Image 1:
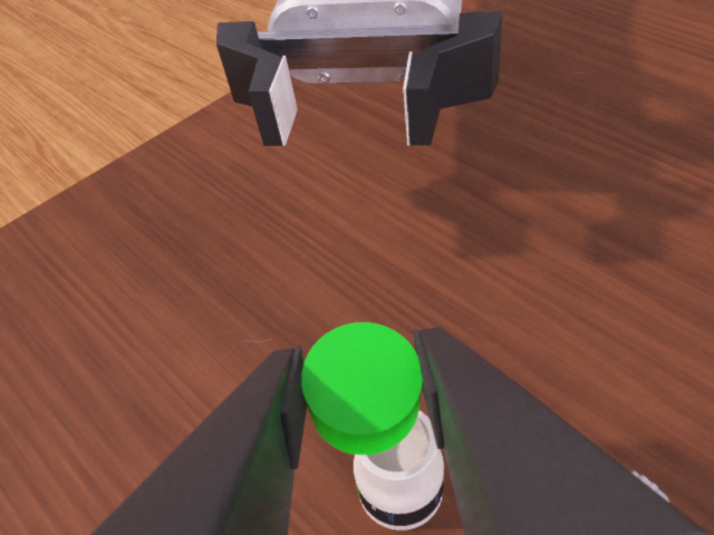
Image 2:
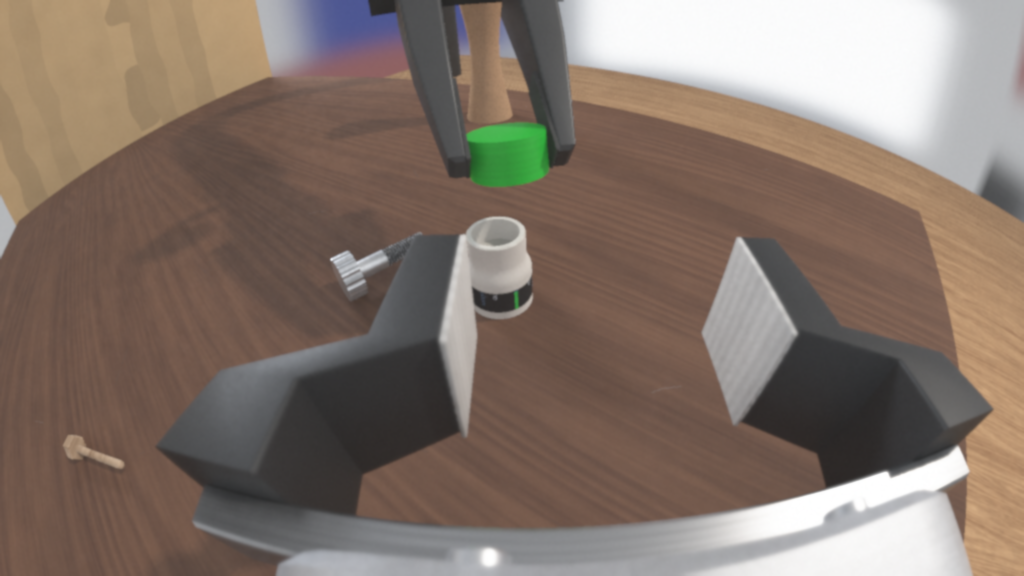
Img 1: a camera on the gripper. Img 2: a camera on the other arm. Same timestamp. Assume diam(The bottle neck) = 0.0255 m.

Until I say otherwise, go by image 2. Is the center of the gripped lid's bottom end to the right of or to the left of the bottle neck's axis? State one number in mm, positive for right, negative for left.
8
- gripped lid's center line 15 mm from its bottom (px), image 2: (505, 136)
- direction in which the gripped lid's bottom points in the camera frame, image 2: [0.11, 0.83, 0.55]
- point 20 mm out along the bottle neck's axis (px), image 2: (491, 190)
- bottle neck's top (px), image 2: (495, 231)

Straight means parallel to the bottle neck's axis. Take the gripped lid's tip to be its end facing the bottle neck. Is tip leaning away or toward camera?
toward
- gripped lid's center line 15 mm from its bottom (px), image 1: (362, 378)

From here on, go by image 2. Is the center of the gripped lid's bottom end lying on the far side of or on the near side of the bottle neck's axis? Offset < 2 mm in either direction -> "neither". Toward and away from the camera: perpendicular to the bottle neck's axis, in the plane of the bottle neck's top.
neither
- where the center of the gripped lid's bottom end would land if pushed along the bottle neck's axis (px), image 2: (513, 229)
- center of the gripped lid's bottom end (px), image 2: (509, 173)
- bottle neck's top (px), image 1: (395, 439)
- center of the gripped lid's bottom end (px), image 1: (364, 400)
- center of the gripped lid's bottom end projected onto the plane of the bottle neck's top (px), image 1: (371, 442)
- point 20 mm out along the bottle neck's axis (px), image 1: (392, 408)

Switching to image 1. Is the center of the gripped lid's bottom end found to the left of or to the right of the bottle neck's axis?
left

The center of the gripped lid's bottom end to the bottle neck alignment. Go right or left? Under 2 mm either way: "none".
right
